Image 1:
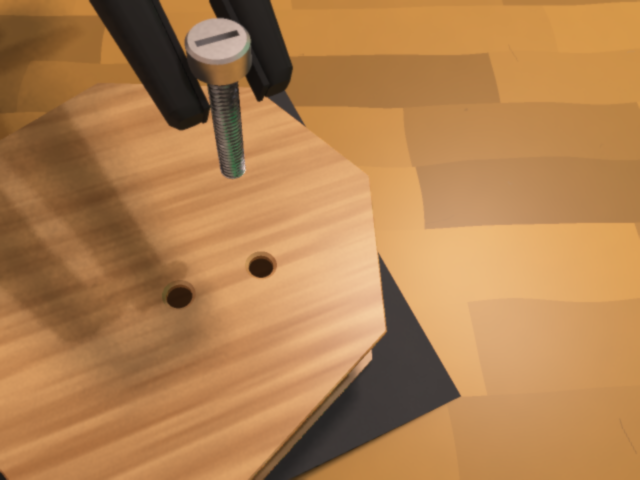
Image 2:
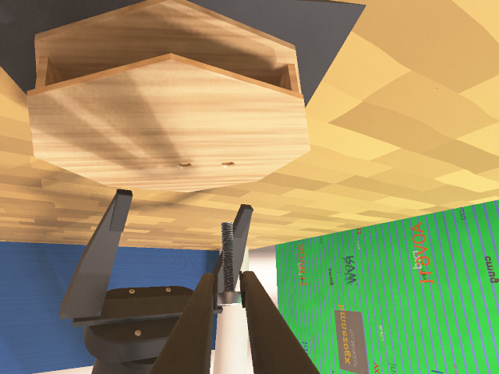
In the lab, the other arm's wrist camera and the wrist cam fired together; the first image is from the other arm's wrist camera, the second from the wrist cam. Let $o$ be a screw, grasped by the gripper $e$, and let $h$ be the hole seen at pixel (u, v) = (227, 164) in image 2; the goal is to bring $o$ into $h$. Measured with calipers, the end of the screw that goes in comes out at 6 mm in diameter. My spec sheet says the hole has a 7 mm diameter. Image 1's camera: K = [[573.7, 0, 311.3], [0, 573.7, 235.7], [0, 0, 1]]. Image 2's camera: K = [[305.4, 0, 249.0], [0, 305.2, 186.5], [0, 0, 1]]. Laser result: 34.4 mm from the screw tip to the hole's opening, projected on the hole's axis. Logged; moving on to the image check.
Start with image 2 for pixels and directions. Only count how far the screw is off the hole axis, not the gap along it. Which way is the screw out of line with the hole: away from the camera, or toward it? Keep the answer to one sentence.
It is out of line toward the camera.
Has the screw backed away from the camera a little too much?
No
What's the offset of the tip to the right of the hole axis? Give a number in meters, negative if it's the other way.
-0.0026
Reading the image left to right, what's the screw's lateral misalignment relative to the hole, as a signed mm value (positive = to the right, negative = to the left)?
-2.6 mm
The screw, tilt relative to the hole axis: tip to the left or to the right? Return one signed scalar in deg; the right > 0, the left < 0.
2
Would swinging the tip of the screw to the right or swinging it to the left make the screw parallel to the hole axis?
Left
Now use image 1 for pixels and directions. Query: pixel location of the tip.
(232,169)
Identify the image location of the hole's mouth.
(261,265)
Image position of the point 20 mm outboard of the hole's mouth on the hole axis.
(261,227)
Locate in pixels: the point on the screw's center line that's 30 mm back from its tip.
(221,73)
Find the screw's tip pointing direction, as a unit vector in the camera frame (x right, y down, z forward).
[-0.05, 0.49, 0.87]
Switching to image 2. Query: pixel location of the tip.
(226,222)
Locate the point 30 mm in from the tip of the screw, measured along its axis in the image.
(228,285)
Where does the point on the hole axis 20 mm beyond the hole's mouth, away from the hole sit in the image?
(230,199)
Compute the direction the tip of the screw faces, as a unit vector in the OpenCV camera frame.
[-0.05, -0.95, 0.30]
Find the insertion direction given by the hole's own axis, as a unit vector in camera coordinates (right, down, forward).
[-0.09, -0.95, 0.29]
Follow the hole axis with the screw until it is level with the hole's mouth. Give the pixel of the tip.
(222,158)
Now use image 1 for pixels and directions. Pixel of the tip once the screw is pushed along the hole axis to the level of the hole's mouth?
(237,243)
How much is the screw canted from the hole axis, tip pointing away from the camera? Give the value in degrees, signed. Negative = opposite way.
1
